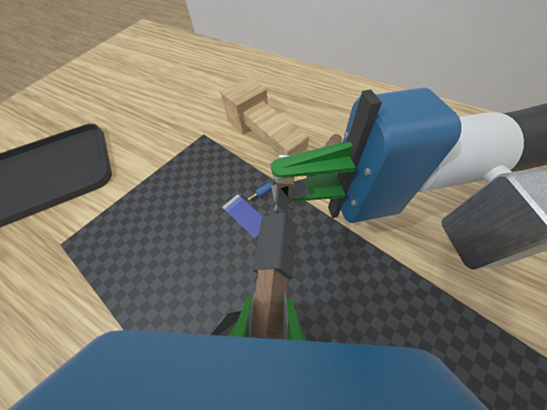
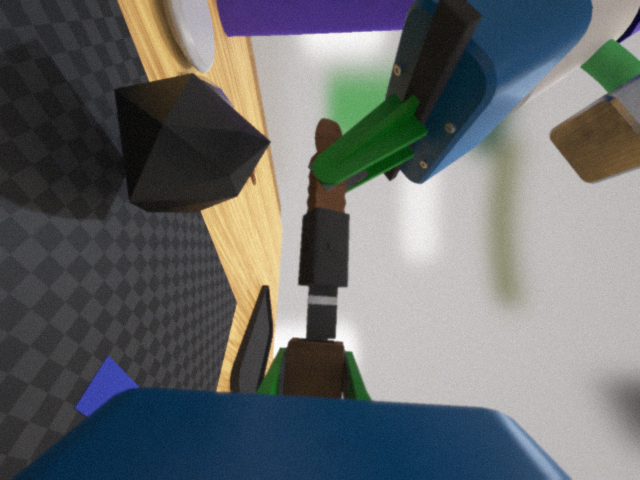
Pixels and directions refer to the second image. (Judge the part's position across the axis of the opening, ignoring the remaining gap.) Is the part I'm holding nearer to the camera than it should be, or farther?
It's farther than it should be.
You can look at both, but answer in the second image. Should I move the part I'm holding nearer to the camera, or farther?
I should move it nearer.
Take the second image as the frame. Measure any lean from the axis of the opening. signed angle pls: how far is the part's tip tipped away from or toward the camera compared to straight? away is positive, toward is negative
-2°
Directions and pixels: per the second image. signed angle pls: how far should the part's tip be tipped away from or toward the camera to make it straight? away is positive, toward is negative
+2°
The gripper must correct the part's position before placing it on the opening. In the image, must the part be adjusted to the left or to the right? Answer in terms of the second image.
To the left
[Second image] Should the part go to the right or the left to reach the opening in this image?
The left
